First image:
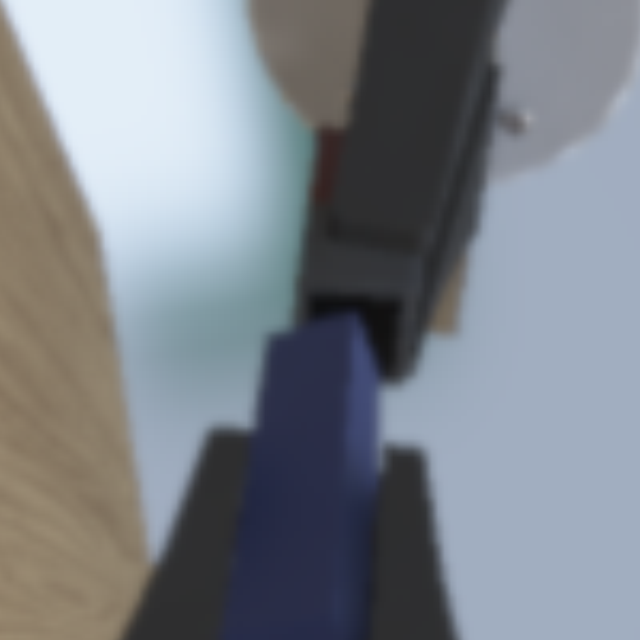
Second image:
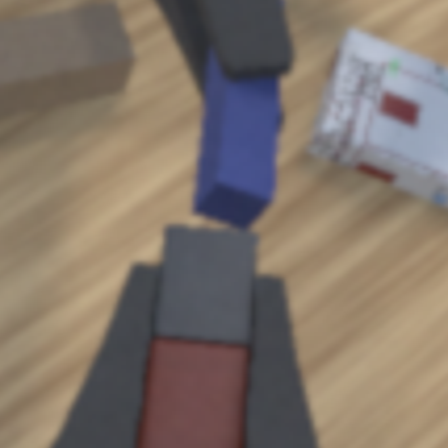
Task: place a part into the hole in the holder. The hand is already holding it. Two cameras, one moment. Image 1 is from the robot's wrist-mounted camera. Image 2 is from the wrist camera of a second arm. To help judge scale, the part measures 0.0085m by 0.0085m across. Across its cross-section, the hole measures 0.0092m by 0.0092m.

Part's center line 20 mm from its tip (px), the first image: (311, 492)
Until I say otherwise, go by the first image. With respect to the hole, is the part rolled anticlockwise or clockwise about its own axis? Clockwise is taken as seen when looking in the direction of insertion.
Anticlockwise
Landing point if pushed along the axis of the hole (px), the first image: (329, 310)
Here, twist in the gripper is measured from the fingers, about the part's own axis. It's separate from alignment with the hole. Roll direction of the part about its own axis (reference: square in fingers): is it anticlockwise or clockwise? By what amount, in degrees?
22° anticlockwise
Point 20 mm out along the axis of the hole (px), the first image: (342, 454)
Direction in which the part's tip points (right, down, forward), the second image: [-0.09, 0.84, -0.54]
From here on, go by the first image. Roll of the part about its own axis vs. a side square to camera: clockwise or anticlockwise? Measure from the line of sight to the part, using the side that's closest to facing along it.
Anticlockwise
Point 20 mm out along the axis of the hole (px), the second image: (221, 134)
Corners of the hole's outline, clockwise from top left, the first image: (308, 289), (403, 299), (393, 379), (300, 369)
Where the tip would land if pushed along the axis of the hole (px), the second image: (227, 263)
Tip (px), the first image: (324, 361)
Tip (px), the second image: (232, 207)
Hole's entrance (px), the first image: (351, 334)
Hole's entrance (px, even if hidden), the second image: (209, 251)
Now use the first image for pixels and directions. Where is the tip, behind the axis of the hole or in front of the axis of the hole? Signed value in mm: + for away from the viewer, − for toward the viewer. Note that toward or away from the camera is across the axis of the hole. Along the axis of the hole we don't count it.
-2.5
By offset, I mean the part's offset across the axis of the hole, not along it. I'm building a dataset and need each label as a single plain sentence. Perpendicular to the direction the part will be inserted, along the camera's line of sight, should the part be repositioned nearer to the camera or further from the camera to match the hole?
It should be repositioned further from the camera.
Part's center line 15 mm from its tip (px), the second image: (239, 125)
